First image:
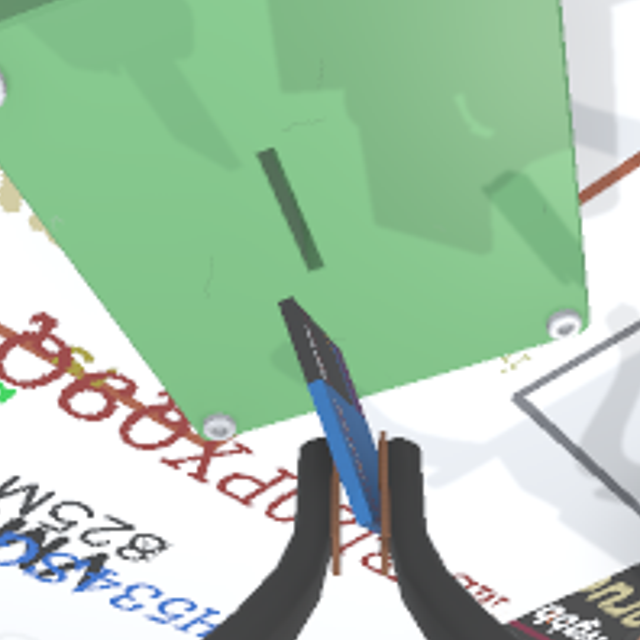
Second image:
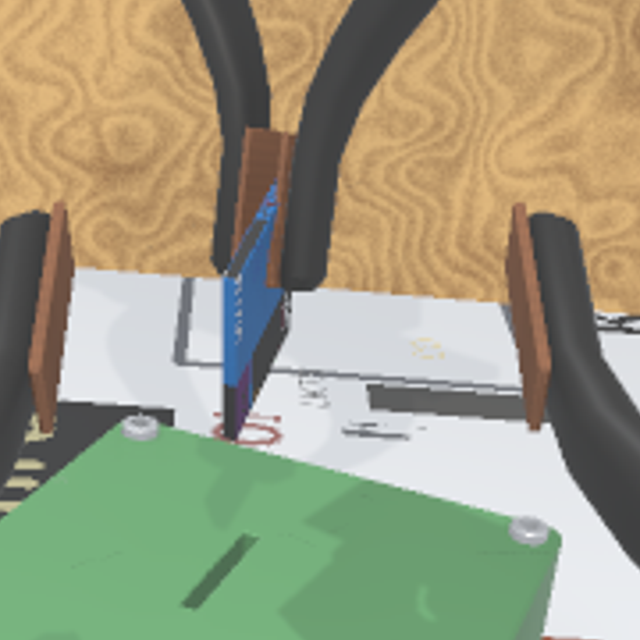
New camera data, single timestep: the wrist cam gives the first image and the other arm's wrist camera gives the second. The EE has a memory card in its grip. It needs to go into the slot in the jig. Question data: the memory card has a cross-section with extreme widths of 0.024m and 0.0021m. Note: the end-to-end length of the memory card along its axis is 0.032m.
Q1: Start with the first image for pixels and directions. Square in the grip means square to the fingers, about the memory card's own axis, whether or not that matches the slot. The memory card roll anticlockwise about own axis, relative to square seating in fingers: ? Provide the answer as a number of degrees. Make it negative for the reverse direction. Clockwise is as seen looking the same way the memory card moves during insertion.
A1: +15.2

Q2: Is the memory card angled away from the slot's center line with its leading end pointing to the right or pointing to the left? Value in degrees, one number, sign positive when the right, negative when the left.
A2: -10.4

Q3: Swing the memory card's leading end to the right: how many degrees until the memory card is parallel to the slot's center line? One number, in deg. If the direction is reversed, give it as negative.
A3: +10.4

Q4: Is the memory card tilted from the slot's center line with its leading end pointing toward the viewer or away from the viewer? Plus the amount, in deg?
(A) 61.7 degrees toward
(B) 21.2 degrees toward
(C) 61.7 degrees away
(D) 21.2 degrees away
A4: B

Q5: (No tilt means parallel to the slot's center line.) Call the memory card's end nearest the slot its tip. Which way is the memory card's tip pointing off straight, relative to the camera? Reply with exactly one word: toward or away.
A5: toward

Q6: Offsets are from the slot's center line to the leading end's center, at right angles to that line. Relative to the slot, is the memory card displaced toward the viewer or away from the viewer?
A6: Toward the viewer

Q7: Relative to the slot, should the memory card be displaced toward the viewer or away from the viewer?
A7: Away from the viewer

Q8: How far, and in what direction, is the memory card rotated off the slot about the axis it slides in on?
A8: 4.1 degrees counterclockwise
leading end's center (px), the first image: (311, 327)
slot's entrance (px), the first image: (292, 214)
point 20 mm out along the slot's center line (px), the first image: (306, 303)
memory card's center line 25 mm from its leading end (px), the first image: (369, 487)
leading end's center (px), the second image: (256, 383)
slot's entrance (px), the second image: (221, 568)
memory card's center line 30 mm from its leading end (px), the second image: (260, 232)
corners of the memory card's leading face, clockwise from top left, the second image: (276, 327), (289, 331), (235, 442), (222, 438)
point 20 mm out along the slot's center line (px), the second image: (230, 455)
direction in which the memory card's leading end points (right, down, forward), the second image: [-0.07, 0.61, 0.79]
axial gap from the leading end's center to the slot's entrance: 30.2 mm
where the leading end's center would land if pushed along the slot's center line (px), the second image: (241, 556)
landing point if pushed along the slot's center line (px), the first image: (289, 187)

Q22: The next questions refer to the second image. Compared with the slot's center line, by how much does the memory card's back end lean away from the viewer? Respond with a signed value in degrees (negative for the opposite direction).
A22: -23.3

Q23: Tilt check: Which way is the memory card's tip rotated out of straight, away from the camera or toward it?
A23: The tip is rotated 23.3° away from the camera.

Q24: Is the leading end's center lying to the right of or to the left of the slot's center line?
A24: right

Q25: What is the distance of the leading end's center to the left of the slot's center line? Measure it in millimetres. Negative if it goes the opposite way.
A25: -3.0
